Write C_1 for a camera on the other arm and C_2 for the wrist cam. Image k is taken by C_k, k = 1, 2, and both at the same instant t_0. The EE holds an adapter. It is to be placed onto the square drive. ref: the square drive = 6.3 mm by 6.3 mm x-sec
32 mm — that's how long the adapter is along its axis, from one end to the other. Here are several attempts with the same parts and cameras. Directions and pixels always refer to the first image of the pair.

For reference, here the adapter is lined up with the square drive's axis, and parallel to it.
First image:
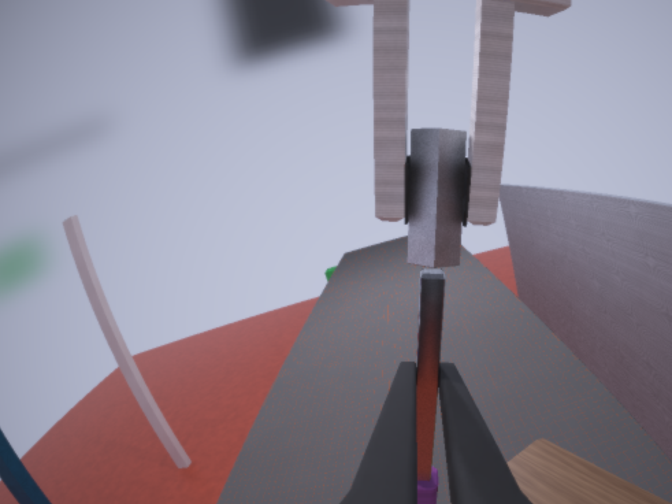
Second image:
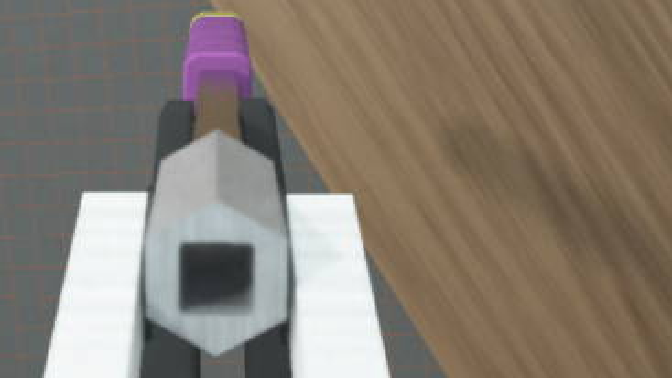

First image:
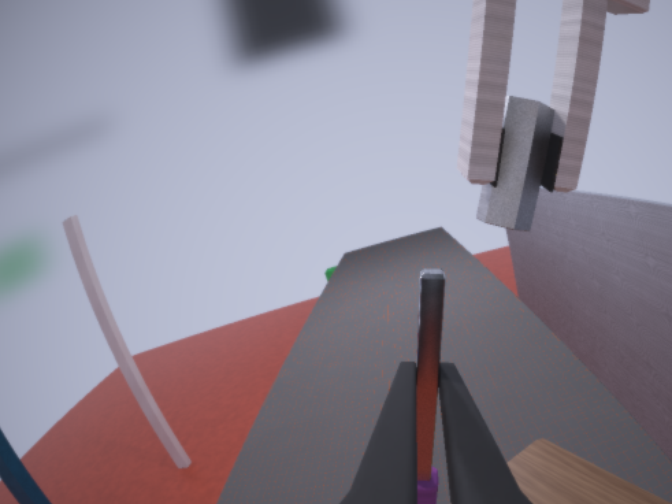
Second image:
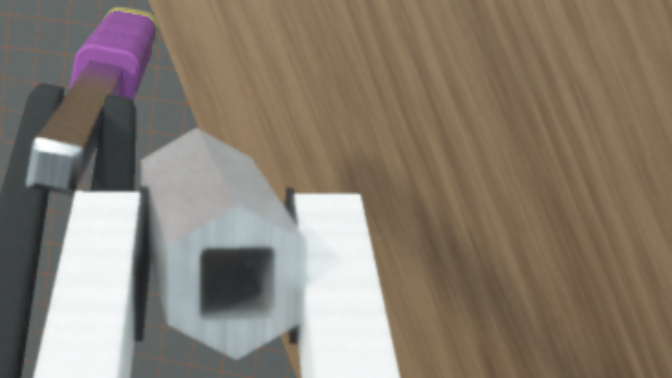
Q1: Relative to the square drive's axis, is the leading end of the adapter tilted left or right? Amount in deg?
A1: left, 8°
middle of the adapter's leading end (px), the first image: (502, 224)

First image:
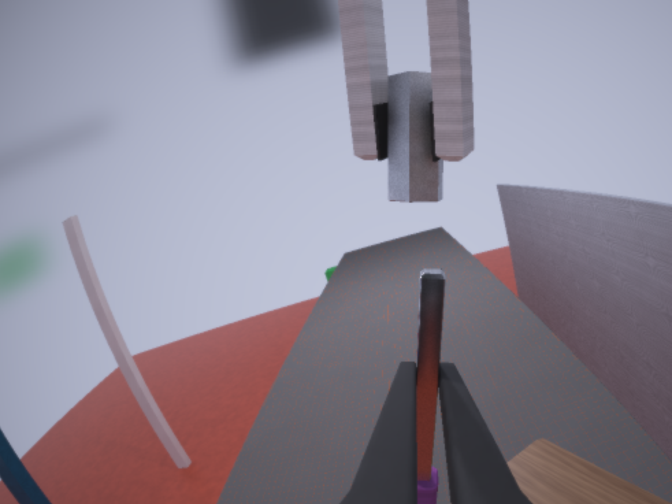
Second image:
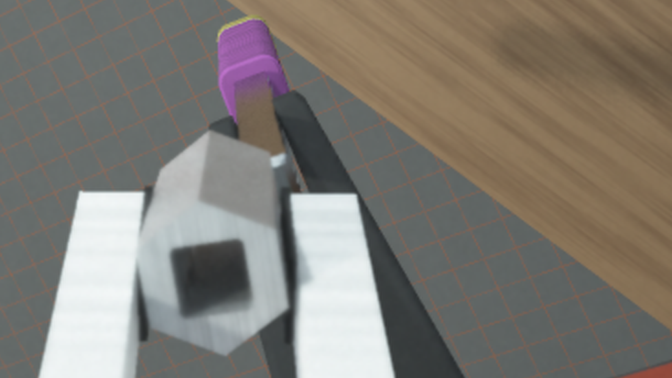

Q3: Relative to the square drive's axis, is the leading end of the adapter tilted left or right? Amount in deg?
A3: right, 1°
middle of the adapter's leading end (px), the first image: (416, 200)

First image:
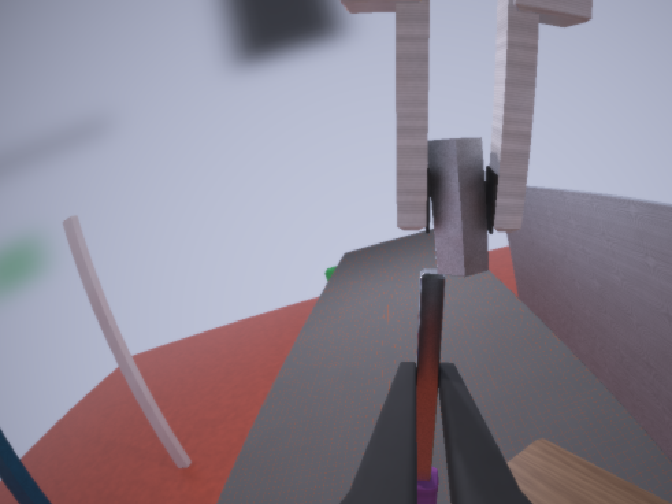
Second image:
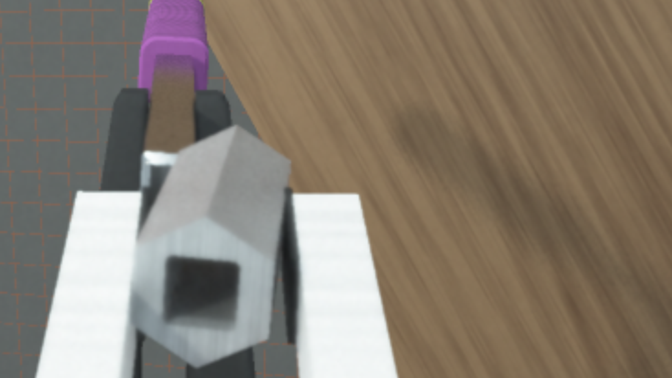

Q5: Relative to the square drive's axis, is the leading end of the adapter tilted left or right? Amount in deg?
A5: right, 7°
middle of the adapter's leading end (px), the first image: (462, 268)
